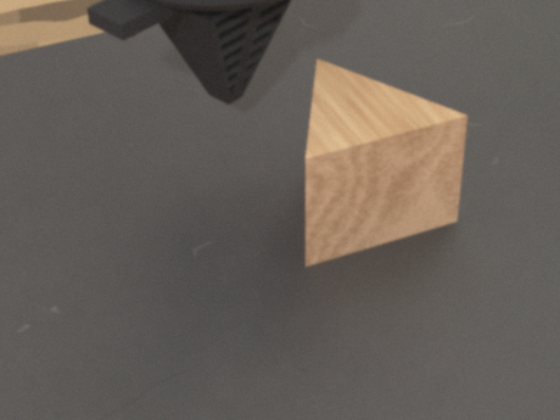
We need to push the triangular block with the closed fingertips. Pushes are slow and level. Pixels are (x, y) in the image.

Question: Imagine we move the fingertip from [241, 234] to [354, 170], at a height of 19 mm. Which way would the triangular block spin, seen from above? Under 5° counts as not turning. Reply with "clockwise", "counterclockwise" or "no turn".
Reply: counterclockwise
